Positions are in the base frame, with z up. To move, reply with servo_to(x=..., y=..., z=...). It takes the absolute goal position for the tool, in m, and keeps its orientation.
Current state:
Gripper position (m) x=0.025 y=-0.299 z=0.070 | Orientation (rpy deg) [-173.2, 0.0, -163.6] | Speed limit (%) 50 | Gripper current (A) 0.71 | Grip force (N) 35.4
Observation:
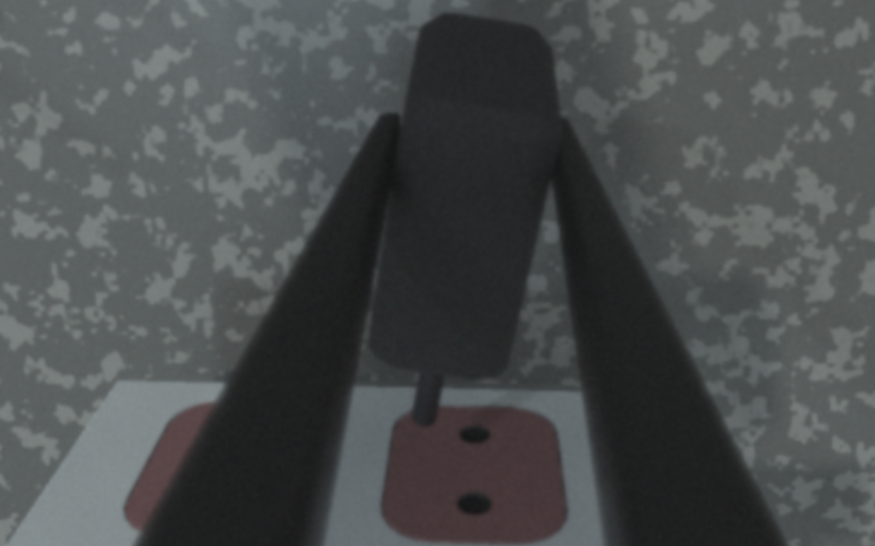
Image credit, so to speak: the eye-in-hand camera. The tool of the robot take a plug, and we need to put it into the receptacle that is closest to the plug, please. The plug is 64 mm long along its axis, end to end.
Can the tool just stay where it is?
servo_to(x=0.025, y=-0.299, z=0.070)
